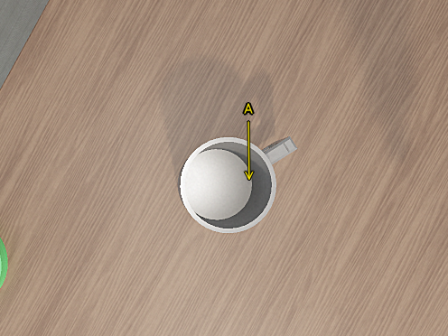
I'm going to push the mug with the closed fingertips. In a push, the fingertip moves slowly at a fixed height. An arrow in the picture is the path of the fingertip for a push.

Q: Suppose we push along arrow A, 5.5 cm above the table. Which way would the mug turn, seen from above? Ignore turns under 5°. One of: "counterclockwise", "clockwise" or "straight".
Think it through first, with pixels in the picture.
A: The push goes from [248, 121] to [249, 179].
In the picture, it goes mostly down.
The center of mass is at [226, 180].
The push's line passes right of the center of mass.
Pushing down, right of the center of mass, turns it clockwise.
Answer: clockwise
